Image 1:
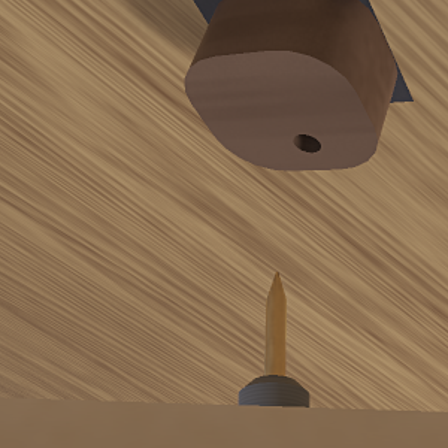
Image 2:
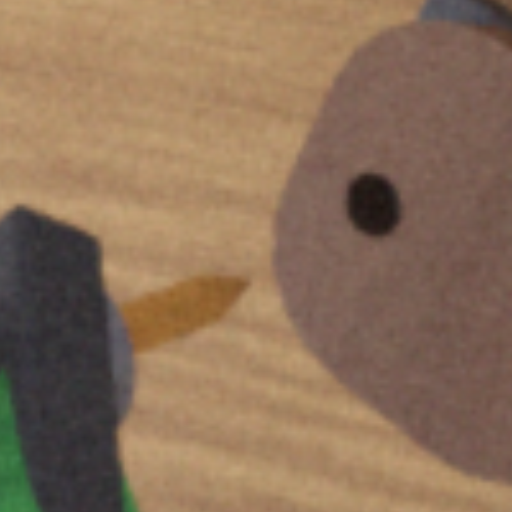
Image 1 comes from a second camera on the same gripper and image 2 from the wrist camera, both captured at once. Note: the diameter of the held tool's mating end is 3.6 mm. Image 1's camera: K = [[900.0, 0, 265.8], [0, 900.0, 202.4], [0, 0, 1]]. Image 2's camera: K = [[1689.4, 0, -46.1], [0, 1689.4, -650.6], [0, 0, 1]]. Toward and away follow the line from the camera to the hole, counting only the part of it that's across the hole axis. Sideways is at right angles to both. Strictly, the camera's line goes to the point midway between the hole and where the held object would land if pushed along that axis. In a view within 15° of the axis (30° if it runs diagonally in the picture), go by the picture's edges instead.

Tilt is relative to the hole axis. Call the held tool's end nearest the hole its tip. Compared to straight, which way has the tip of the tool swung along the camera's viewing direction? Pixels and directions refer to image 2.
Toward the camera
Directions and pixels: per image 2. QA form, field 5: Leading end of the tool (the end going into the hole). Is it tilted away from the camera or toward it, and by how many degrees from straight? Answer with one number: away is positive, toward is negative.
-14°
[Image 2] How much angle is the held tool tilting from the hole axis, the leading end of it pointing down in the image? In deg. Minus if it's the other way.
-5
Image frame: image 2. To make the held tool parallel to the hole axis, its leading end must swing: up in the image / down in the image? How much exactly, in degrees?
Down, 5°
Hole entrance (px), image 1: (307,143)
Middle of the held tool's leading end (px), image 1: (277,272)
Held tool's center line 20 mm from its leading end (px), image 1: (274,382)
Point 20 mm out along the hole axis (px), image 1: (278,228)
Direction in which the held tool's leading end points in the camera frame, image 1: [0.03, -0.85, 0.53]
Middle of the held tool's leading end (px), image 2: (247,282)
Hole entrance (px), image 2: (373,204)
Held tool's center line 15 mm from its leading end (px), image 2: (134,327)
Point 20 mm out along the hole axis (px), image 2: (297,217)
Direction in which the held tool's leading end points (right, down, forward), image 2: [0.70, 0.16, 0.70]
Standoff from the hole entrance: 30.4 mm
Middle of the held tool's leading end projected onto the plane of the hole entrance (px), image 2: (370,253)
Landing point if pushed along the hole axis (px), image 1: (322,137)
